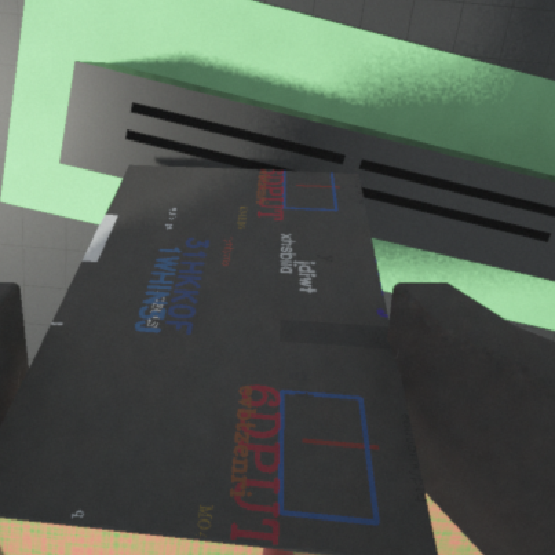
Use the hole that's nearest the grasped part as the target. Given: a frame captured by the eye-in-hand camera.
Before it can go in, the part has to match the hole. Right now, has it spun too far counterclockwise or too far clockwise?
counterclockwise
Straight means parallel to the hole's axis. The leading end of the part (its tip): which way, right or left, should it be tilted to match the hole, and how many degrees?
Left, 6°
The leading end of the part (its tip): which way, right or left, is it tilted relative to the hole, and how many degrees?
Right, 6°
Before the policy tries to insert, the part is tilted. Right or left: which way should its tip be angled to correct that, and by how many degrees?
Left, 6 degrees
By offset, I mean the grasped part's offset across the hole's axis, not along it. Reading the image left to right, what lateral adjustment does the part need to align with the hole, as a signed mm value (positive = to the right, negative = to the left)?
-2 mm
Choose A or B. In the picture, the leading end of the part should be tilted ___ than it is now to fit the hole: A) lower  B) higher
A
